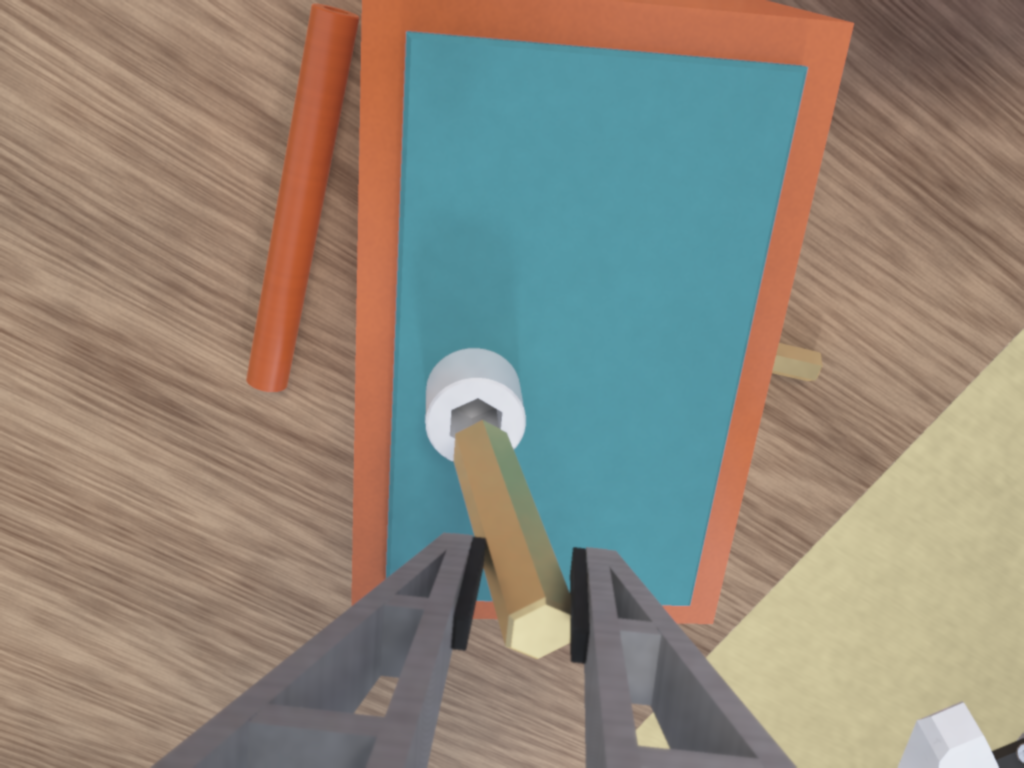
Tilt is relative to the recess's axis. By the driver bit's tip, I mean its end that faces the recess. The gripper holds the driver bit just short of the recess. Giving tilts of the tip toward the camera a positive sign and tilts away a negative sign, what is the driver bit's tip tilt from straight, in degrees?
+2°
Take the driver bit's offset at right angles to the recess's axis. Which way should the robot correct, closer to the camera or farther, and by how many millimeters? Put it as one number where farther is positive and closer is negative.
+3 mm
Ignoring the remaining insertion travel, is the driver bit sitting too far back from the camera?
No.
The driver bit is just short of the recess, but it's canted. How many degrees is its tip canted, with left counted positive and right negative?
+7°
